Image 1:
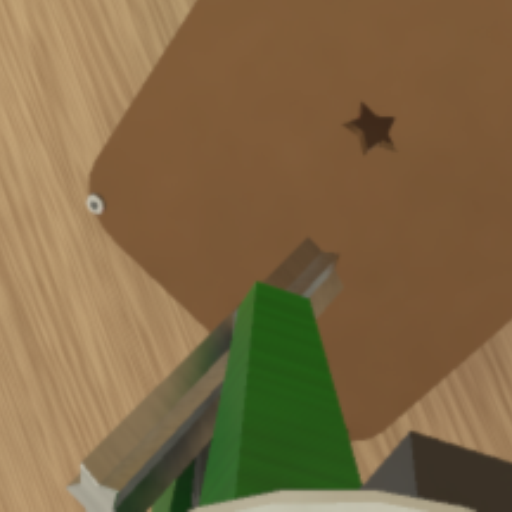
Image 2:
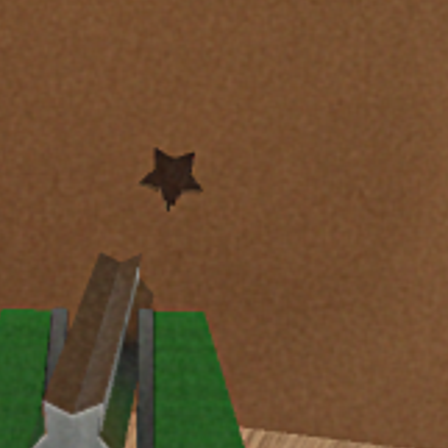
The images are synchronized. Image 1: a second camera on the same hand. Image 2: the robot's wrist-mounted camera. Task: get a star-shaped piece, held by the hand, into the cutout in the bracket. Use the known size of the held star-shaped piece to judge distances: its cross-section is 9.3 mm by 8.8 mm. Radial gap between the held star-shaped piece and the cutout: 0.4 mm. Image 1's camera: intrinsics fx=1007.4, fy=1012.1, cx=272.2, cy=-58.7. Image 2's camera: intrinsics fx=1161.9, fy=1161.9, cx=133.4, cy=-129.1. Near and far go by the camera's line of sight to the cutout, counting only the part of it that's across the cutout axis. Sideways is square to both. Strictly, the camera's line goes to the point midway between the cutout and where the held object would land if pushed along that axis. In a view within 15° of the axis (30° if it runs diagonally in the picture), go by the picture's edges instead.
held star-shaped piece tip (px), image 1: [320, 264]
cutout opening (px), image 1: [371, 130]
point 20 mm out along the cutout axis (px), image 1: [324, 188]
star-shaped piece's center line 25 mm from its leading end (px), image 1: [228, 362]
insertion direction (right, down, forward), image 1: [0.46, -0.30, 0.84]
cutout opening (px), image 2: [171, 177]
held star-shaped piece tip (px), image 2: [120, 281]
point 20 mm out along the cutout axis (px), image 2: [167, 219]
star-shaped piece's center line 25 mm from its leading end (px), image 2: [101, 346]
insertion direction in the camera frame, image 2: [0.06, -0.04, 1.00]
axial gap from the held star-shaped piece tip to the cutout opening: 27.3 mm
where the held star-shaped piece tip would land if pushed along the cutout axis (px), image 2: [132, 215]
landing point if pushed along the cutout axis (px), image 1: [385, 176]
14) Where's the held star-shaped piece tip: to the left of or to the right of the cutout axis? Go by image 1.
right
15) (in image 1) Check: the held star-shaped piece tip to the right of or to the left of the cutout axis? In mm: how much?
right, 6.6 mm
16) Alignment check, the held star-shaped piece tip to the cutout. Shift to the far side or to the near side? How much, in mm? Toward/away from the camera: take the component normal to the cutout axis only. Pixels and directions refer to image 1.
near side, 5.9 mm
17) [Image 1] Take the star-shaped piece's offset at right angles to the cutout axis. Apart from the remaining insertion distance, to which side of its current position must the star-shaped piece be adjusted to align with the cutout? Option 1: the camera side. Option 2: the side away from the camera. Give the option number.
1
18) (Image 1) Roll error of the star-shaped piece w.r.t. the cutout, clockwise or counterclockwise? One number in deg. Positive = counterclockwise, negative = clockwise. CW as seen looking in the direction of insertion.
+5
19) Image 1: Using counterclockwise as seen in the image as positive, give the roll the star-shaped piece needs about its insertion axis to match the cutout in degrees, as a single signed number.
-5
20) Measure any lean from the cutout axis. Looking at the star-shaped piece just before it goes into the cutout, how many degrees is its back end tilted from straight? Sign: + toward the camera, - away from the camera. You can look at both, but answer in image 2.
+5°
